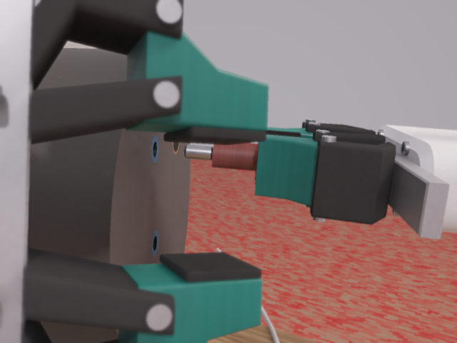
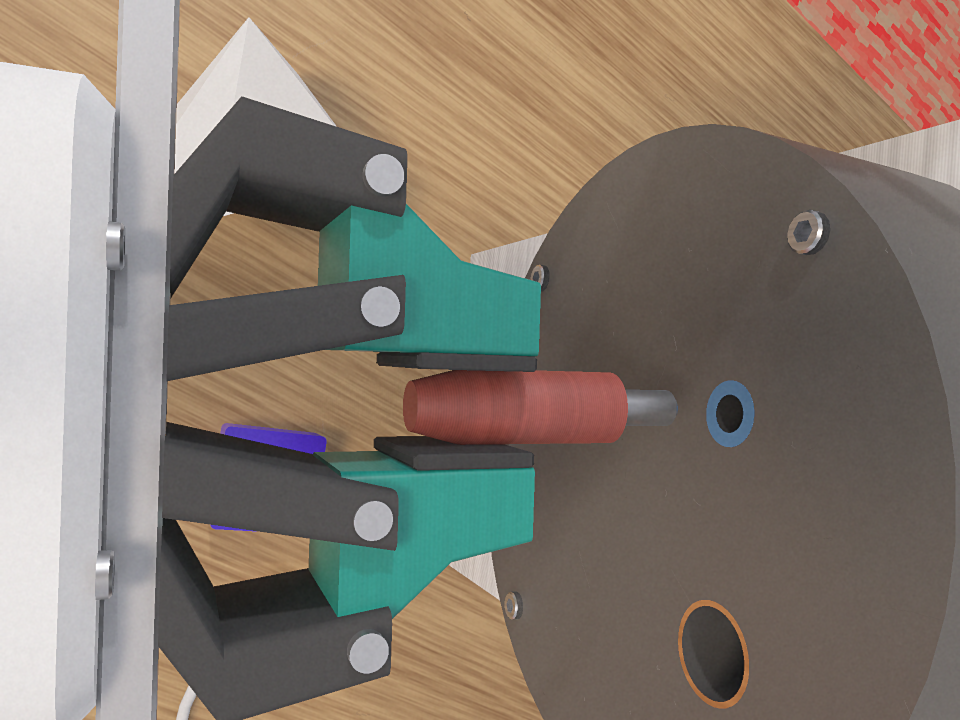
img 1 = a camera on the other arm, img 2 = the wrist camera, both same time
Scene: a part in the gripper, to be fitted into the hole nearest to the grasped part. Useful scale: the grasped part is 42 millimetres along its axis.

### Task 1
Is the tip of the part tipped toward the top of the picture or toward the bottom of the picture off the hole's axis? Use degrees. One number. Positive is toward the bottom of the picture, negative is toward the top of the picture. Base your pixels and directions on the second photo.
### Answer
-3
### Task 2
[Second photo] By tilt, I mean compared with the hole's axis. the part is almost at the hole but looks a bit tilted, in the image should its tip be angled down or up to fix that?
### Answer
its tip should be angled down.
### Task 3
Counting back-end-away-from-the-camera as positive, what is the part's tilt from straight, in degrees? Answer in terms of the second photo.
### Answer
3 degrees
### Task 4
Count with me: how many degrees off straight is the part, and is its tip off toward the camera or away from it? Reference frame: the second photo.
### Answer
3 degrees, toward the camera.
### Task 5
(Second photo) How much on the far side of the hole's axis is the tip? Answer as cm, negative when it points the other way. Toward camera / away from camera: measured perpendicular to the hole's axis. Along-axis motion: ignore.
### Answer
0.01
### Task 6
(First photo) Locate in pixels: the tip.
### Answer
[184, 151]
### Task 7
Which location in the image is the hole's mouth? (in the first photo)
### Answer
[155, 149]
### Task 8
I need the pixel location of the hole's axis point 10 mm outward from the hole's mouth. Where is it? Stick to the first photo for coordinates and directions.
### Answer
[180, 150]
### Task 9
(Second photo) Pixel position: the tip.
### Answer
[670, 408]
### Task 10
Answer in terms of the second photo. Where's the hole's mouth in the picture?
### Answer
[729, 413]
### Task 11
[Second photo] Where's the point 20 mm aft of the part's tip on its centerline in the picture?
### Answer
[554, 407]
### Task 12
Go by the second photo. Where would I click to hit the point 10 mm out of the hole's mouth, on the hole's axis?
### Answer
[679, 410]
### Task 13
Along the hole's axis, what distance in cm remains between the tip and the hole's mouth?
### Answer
1.18 cm
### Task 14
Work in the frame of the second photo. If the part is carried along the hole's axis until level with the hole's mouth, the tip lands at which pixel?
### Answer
[729, 412]
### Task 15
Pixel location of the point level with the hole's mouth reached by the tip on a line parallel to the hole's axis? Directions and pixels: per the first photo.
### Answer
[154, 149]
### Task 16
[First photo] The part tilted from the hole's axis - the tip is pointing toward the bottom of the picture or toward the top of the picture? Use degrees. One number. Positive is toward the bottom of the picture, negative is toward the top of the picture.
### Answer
-2
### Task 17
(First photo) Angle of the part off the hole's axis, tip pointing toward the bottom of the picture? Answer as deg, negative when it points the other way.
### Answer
-2
